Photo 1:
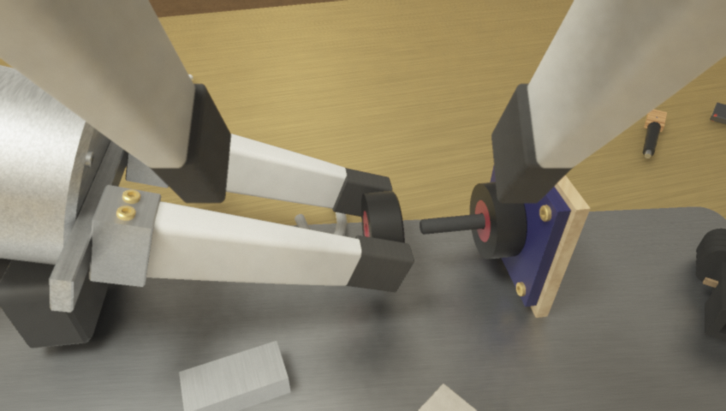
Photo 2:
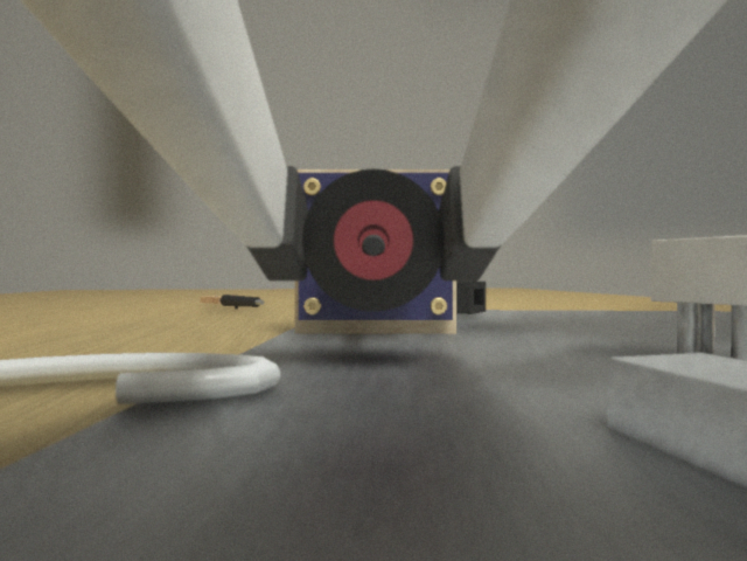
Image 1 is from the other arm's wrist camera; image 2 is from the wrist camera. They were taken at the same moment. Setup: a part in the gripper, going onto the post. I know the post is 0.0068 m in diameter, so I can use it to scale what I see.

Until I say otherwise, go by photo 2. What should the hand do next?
It's lined up and straight, so slide it straight on.
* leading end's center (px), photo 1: (397, 229)
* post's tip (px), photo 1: (420, 227)
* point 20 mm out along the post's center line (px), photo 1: (376, 231)
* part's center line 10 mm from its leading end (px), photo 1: (374, 231)
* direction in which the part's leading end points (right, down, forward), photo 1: [0.99, -0.09, 0.11]
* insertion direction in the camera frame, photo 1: [0.99, -0.09, 0.11]
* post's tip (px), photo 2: (373, 246)
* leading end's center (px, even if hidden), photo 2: (373, 243)
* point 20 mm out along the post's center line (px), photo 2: (373, 241)
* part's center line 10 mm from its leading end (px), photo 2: (373, 241)
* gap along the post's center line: 10.7 mm
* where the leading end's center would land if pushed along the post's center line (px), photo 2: (373, 246)
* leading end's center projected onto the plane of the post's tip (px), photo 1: (420, 227)
